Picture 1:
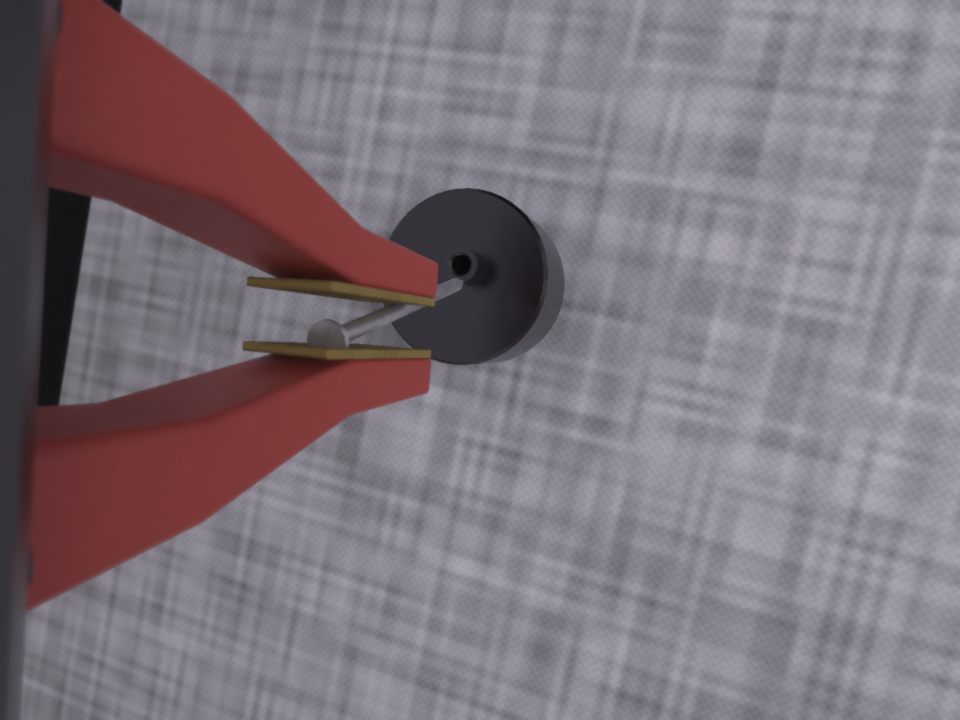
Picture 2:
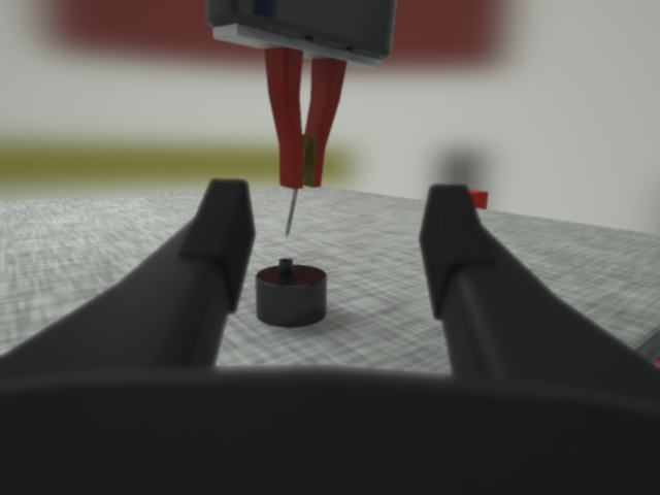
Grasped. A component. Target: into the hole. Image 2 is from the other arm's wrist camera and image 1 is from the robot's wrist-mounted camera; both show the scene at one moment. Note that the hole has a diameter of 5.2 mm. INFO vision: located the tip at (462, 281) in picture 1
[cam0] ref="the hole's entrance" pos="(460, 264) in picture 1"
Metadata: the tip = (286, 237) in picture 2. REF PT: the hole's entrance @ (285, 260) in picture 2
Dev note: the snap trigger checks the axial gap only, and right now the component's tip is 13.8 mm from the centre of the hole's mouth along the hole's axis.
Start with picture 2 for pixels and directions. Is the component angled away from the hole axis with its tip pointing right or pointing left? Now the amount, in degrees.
11° left
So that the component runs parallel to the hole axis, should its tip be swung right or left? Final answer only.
right
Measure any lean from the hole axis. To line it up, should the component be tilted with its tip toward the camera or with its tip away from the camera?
Tilt it 8° with its tip away from the camera.
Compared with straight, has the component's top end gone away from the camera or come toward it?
Away
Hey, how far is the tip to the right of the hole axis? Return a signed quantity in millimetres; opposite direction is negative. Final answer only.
+0.8
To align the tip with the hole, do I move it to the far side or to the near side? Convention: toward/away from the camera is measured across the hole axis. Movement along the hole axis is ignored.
near side
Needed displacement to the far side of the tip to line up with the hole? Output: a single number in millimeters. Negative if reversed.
-7.8
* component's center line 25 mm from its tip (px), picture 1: (422, 299)
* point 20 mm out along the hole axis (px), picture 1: (433, 254)
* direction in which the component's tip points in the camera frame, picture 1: [0.31, -0.25, 0.92]
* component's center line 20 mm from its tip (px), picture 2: (292, 209)
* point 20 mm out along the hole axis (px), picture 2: (285, 231)
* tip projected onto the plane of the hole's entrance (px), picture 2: (286, 257)
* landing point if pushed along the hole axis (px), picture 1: (479, 286)
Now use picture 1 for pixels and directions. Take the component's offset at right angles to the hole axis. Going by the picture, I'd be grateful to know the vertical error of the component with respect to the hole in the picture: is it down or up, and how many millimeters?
Down, 3.9 mm
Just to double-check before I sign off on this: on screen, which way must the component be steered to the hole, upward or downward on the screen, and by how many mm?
Upward, 3.9 mm
